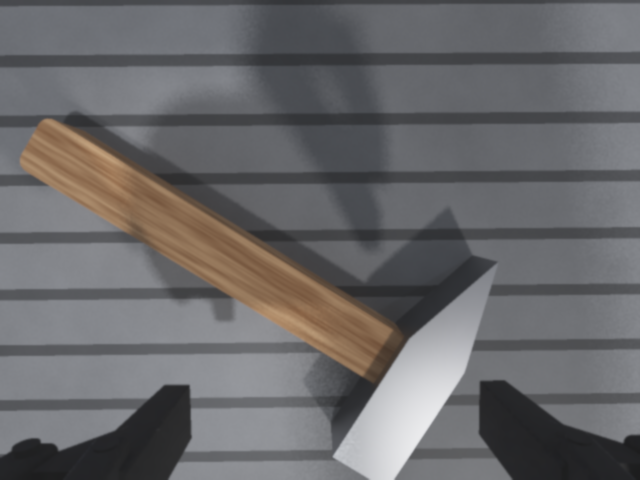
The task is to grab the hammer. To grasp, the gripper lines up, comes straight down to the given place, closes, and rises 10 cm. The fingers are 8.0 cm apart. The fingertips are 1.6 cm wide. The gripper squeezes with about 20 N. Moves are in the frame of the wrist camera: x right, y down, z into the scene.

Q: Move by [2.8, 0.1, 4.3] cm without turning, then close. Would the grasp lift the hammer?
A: Yes

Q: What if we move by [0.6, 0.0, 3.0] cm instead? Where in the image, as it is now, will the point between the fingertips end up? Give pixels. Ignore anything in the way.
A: [349, 373]

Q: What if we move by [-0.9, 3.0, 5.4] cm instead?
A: [309, 426]
